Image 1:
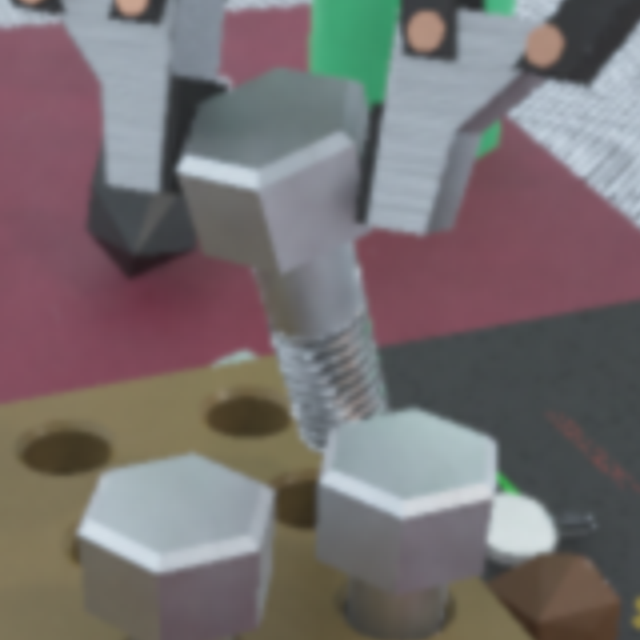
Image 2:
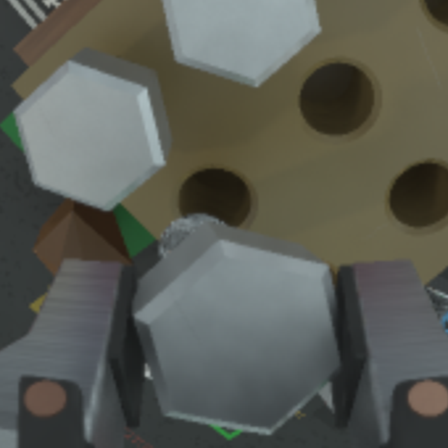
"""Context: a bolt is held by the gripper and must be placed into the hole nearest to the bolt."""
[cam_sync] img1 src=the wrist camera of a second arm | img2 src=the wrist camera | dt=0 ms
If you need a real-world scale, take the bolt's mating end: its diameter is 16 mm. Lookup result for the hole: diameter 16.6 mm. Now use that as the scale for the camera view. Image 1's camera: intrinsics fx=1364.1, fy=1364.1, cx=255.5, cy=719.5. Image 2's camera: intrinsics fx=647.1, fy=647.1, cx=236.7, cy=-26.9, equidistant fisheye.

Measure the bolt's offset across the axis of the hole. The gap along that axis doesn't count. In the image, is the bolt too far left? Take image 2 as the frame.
Yes
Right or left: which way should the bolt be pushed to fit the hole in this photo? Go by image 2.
It should be pushed to the right.
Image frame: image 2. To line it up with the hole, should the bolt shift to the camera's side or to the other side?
the camera's side
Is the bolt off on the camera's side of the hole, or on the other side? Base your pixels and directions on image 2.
the other side
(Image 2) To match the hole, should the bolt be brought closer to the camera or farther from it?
Closer
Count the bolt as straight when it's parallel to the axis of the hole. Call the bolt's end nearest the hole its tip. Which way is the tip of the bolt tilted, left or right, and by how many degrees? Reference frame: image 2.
Left, 8 degrees
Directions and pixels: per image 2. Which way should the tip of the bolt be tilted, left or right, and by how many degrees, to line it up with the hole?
Right, 8 degrees
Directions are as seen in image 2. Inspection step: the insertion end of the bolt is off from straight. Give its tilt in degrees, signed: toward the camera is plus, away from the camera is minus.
-16°
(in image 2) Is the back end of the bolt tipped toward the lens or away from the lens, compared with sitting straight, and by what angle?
Toward the lens, 16°
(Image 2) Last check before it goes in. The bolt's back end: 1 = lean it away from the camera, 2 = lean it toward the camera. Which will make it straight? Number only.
1
